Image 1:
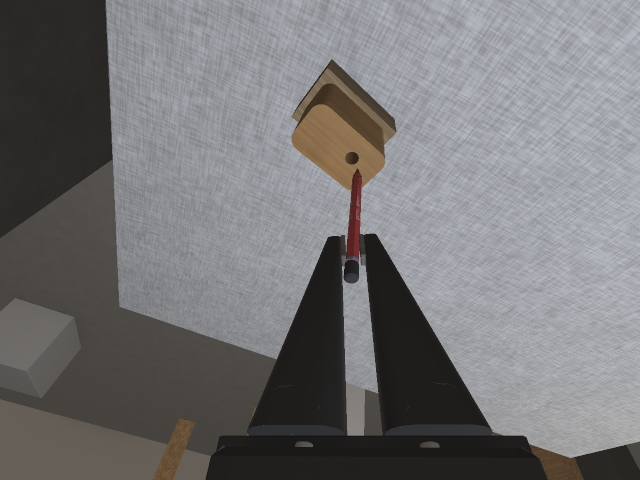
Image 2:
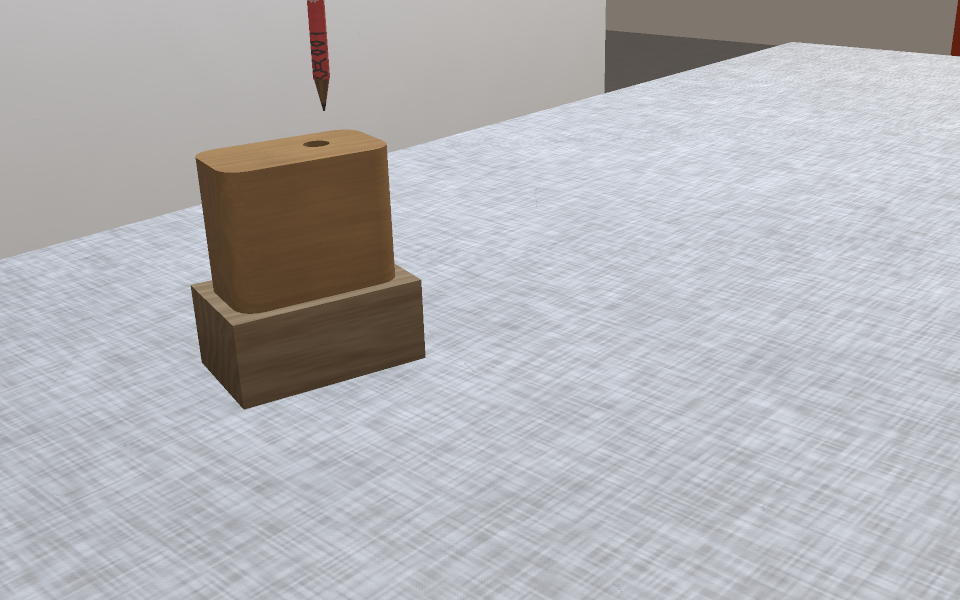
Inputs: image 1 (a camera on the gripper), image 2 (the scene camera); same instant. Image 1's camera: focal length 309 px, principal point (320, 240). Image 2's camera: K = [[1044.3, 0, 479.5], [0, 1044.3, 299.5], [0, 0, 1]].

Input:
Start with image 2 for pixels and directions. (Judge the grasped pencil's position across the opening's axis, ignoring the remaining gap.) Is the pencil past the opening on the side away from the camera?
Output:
Yes

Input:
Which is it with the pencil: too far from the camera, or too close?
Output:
Too far from the camera, 3 mm.

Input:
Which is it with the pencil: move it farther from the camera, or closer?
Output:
Move it closer to the camera, 3 mm.

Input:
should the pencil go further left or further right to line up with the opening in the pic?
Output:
further left

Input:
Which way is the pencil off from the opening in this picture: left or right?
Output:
right

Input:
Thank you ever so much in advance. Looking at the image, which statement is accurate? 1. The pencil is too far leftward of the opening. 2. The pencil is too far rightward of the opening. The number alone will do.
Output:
2
